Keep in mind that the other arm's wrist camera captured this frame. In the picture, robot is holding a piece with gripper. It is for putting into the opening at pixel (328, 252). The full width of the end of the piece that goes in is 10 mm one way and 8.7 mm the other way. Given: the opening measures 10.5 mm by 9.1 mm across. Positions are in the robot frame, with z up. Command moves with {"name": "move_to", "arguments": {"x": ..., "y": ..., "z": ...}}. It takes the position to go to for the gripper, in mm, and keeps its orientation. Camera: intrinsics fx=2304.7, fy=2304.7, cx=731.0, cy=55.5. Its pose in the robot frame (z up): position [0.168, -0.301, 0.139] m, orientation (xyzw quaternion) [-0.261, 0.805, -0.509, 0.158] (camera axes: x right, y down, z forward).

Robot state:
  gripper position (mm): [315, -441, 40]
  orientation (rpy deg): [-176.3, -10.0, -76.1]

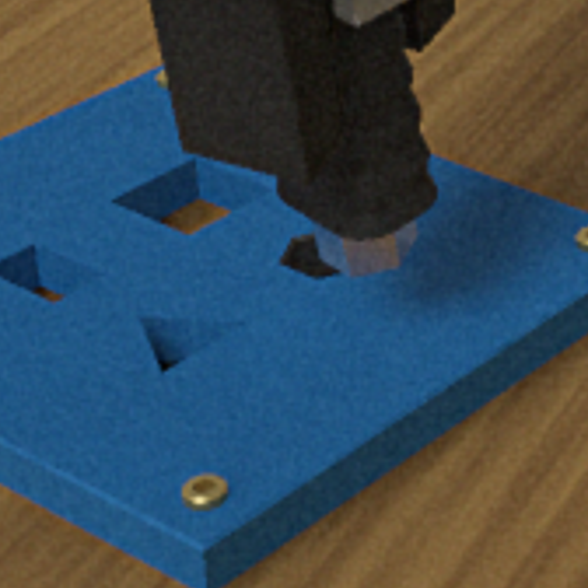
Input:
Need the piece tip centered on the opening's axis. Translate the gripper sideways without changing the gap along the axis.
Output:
{"name": "move_to", "arguments": {"x": 333, "y": -453, "z": 40}}

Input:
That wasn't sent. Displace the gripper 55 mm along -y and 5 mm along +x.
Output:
{"name": "move_to", "arguments": {"x": 320, "y": -496, "z": 40}}
